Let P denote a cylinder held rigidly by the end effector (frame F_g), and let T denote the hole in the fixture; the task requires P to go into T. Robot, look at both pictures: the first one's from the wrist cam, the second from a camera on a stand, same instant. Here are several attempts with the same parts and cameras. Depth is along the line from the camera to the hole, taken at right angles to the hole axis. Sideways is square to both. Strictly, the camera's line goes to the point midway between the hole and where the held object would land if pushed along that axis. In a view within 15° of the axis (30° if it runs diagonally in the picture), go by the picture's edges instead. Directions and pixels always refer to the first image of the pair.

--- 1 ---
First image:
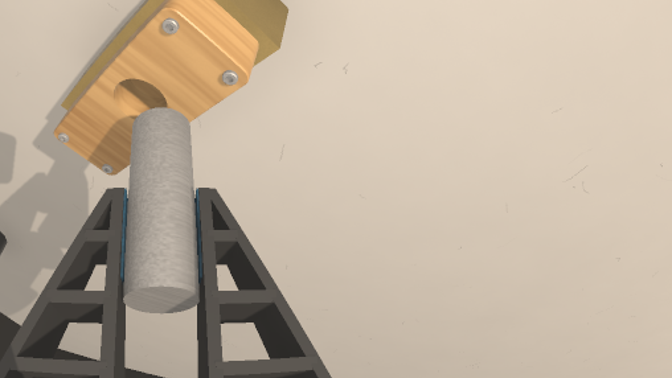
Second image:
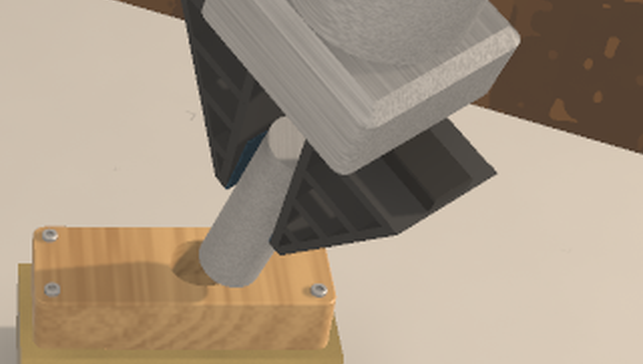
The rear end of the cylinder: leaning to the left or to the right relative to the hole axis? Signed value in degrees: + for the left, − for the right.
-17.5
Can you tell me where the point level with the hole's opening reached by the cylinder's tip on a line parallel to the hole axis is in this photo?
[170, 109]

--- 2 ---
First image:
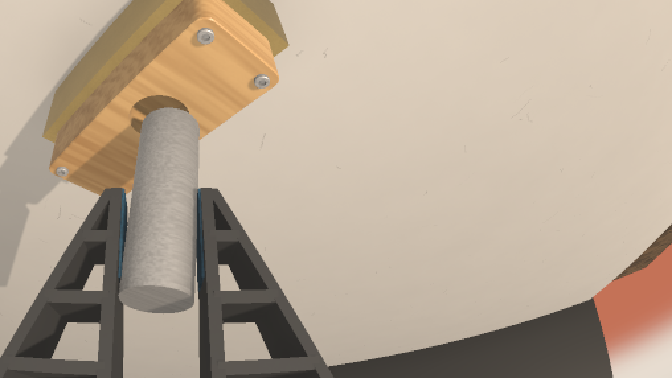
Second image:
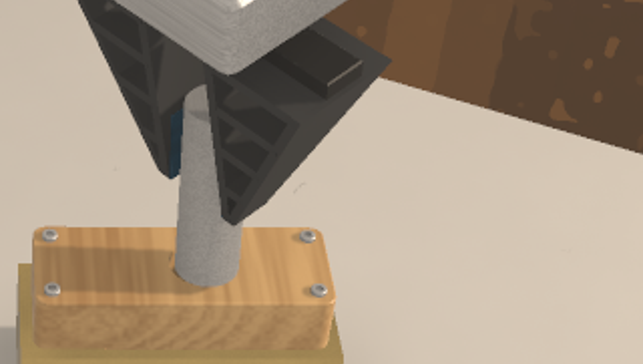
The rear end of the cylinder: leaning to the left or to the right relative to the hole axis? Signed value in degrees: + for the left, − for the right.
2.9
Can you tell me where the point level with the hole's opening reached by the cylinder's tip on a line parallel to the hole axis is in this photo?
[170, 123]

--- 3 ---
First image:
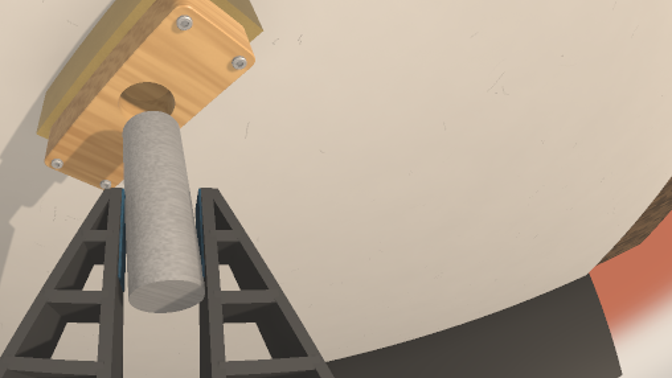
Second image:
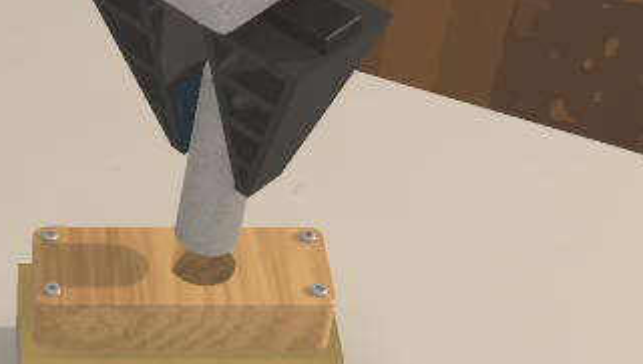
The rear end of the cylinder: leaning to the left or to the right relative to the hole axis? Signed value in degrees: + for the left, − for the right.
-2.4
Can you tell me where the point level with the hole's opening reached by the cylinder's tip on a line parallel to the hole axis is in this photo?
[150, 107]
